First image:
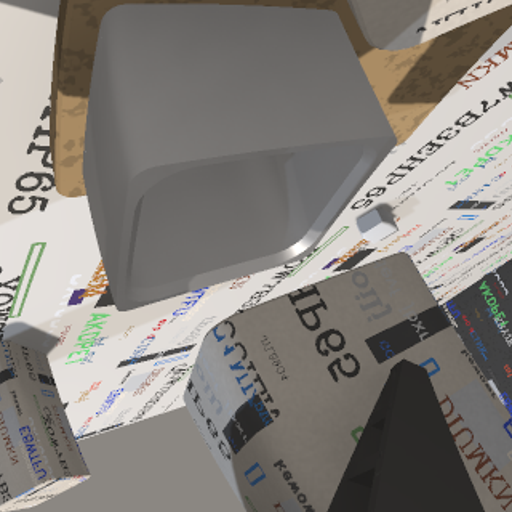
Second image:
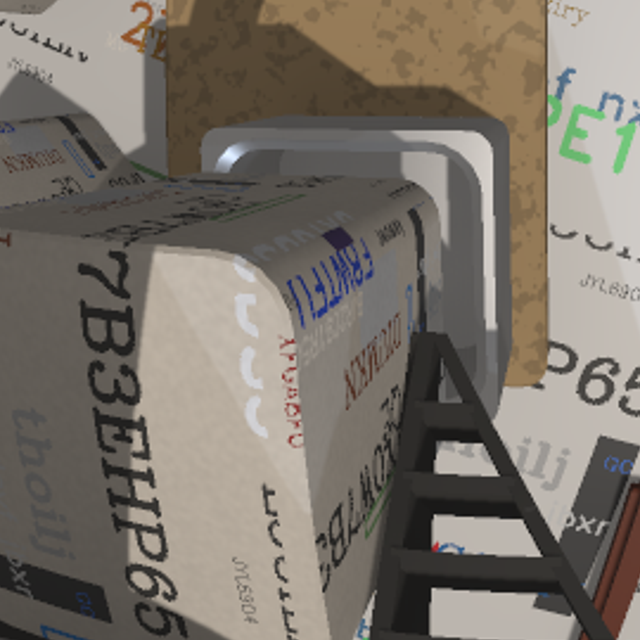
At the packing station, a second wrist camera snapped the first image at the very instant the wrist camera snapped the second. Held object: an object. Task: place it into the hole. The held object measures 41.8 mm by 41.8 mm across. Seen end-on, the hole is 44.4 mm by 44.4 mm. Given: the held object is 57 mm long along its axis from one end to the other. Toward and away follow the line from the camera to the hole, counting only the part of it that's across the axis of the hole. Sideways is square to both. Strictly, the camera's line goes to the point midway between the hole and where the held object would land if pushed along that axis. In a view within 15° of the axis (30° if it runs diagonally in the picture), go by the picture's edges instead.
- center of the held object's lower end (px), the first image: (287, 329)
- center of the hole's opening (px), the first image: (243, 228)
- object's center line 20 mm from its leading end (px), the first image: (342, 424)
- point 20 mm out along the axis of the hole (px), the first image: (282, 322)
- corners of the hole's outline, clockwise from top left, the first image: (151, 181), (380, 147), (299, 255), (131, 303)
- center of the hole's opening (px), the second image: (344, 281)
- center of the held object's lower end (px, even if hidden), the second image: (304, 317)
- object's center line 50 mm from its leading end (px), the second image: (123, 449)
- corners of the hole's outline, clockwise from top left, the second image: (219, 149), (469, 154), (476, 406), (238, 389)
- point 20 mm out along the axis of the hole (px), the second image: (307, 316)
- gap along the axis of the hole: 21.5 mm
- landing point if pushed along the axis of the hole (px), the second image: (344, 279)
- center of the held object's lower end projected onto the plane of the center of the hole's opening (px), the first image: (244, 227)
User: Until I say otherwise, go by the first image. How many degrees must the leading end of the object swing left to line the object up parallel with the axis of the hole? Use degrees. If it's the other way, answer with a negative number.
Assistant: -3
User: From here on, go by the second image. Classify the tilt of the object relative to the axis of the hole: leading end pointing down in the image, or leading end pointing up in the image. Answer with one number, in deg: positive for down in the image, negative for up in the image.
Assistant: 3
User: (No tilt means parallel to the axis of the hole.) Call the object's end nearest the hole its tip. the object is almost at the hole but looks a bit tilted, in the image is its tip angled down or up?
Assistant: its tip is angled down.
